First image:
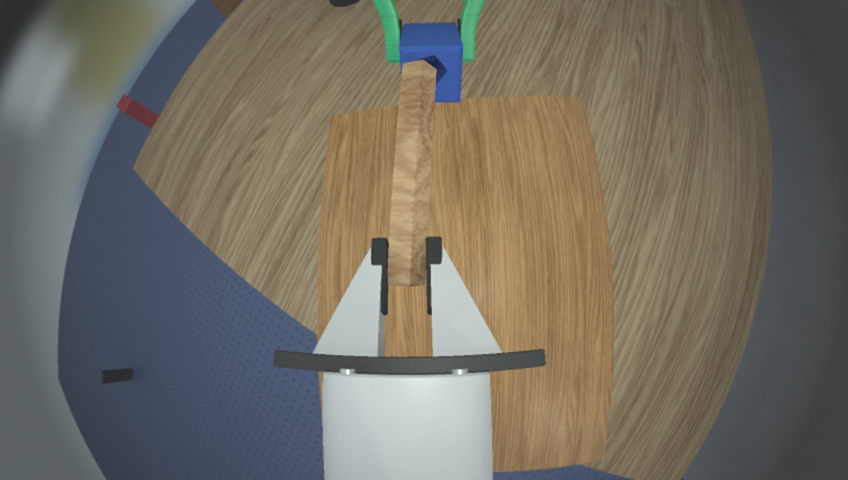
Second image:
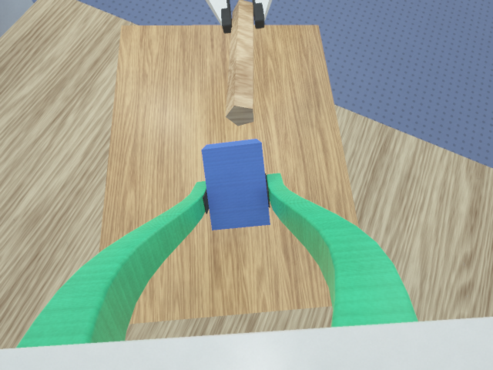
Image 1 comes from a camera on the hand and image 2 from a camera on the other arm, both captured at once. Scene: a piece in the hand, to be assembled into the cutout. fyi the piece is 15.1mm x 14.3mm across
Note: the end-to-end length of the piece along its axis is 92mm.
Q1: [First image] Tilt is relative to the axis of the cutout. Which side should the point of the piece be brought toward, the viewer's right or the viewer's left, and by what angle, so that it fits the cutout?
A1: The viewer's left, 4°
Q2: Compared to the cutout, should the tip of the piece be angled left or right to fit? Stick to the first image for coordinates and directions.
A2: Left.
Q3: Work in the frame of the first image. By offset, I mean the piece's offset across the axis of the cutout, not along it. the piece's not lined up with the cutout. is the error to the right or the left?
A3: to the left
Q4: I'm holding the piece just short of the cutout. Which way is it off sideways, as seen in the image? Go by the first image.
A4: Left.
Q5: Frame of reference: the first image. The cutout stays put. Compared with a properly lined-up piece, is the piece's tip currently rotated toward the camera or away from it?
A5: The tip is rotated 34° toward the camera.
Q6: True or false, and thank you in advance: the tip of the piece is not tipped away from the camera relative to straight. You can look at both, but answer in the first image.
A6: True
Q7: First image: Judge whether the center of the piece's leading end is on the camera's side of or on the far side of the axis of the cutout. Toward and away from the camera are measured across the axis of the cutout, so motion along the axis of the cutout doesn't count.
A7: Camera's side
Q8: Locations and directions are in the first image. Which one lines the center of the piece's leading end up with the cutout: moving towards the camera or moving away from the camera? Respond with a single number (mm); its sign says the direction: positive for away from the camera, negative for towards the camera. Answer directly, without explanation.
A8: 7.4
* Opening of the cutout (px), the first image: (428, 71)
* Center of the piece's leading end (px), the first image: (418, 68)
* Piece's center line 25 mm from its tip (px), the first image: (414, 119)
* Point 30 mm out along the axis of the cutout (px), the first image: (429, 102)
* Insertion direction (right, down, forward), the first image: [-0.02, -0.83, 0.56]
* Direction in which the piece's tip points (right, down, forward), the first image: [0.05, -1.00, 0.01]
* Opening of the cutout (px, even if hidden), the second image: (236, 142)
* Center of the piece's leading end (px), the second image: (240, 116)
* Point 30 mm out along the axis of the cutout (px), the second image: (229, 85)
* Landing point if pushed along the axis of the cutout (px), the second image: (243, 140)
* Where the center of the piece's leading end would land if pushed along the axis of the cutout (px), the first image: (418, 58)
